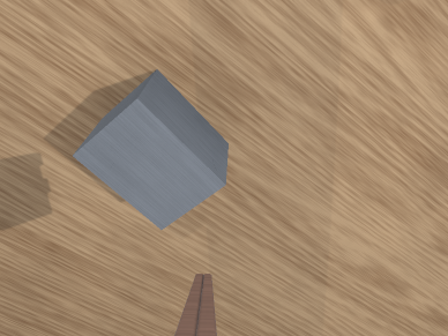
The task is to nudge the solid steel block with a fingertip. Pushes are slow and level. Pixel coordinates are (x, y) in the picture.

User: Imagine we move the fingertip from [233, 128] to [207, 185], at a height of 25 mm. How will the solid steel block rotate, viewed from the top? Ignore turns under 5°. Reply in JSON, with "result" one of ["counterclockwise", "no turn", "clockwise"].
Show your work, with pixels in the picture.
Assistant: In the picture, it goes mostly down.
The center of mass is at [159, 148].
The push's line passes right of the center of mass.
Pushing down, right of the center of mass, turns it clockwise.
Answer: {"result": "clockwise"}
